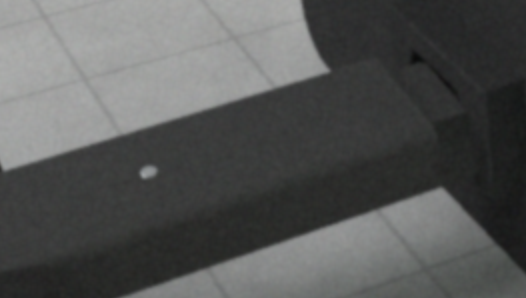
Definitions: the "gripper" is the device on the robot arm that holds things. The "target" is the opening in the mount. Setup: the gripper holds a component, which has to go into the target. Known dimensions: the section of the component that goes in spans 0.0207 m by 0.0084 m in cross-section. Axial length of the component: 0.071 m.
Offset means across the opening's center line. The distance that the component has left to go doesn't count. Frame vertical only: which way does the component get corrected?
Toward the top
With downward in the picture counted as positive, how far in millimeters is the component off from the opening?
+1.8 mm
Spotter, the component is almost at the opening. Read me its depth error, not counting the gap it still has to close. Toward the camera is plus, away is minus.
+2.9 mm
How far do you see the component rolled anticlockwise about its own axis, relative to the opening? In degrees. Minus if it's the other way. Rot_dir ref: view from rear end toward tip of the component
-7
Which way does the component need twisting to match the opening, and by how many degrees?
Counterclockwise, 7°
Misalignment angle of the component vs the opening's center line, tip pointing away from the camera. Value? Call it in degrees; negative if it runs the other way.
0
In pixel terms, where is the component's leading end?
(446, 109)
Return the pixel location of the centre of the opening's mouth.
(437, 98)
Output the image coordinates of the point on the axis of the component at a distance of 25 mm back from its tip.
(280, 163)
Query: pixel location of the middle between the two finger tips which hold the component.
(33, 245)
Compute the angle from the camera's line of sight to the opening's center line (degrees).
69
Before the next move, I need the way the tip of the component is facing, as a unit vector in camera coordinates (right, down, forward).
[0.86, -0.29, 0.42]
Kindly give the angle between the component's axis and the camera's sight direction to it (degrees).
70
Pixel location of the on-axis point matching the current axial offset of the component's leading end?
(435, 99)
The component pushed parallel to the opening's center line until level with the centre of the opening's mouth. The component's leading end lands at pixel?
(447, 108)
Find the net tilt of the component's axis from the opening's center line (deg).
0
